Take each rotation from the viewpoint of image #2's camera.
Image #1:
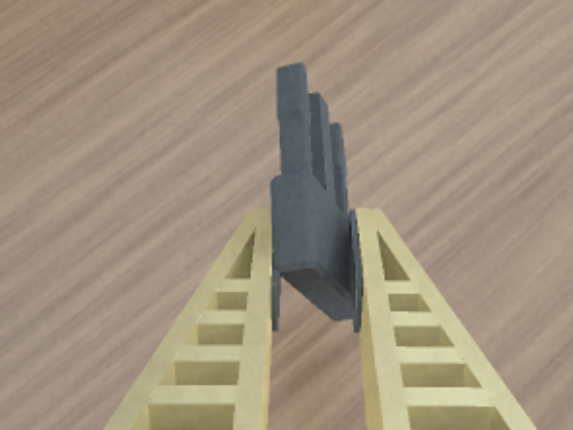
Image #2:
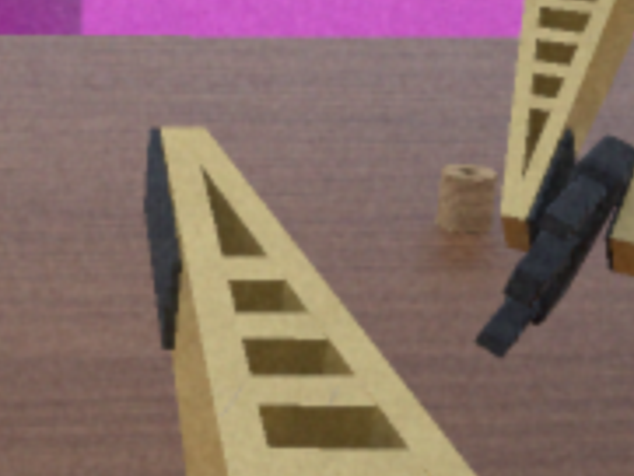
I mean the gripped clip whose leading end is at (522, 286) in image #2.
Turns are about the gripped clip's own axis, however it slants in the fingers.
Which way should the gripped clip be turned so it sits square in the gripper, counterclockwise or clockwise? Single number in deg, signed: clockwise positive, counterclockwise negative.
-20

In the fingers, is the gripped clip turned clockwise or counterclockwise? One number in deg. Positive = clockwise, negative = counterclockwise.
+20
